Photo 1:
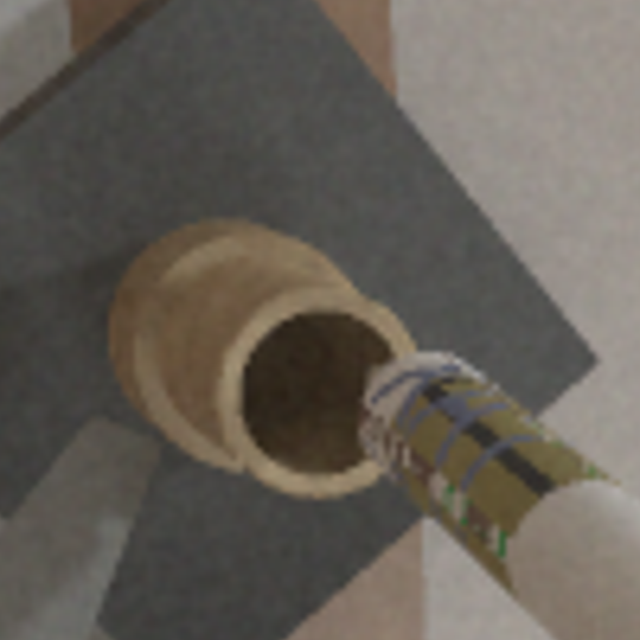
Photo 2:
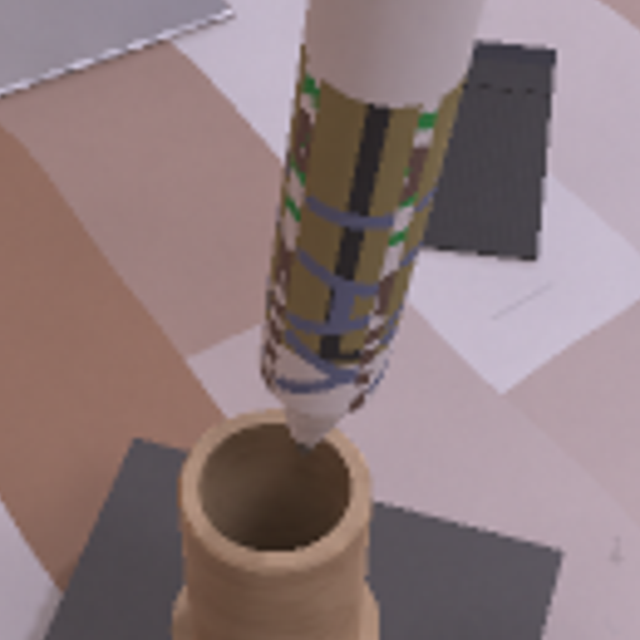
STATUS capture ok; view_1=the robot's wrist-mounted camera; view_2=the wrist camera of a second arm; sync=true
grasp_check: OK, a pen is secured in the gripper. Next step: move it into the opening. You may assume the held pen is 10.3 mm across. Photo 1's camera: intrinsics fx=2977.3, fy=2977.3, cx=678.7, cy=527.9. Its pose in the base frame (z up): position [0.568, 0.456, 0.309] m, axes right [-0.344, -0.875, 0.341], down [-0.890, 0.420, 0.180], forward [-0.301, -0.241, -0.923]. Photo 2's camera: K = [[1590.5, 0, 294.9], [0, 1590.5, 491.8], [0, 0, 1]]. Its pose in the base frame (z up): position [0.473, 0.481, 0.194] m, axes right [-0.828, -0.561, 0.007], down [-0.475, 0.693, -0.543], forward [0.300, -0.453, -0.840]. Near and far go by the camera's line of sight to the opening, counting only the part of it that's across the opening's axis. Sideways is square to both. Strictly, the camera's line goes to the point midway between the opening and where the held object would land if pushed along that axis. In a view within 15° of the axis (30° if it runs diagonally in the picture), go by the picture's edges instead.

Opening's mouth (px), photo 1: (321, 393)
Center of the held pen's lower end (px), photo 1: (373, 371)
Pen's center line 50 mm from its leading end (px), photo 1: (584, 557)
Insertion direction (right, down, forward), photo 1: [-0.34, -0.18, 0.92]
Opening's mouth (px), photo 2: (274, 486)
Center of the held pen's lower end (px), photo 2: (303, 449)
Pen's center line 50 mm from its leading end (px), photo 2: (387, 40)
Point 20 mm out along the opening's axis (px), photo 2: (273, 343)
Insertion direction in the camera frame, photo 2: [-0.01, 0.54, 0.84]
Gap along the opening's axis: 0 mm
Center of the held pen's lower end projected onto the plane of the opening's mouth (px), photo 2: (303, 451)
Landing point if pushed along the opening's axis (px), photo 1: (372, 371)
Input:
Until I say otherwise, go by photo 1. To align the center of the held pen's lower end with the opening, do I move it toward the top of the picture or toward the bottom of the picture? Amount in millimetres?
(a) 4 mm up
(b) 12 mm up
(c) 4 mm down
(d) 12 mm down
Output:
c
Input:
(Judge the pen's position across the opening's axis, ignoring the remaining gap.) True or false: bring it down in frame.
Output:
True
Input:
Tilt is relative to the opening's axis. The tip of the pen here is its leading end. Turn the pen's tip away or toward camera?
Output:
away
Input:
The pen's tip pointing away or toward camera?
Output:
toward
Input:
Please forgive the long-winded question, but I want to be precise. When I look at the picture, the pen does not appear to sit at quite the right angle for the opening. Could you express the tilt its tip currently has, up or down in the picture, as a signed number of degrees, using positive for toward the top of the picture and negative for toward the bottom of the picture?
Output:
+5°
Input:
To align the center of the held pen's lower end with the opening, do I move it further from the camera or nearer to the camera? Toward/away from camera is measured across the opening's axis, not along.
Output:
Nearer
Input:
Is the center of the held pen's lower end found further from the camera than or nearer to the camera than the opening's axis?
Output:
Further
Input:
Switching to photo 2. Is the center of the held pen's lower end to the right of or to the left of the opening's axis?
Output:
Right
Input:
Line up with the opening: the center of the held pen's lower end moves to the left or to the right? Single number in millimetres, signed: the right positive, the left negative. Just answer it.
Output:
-3
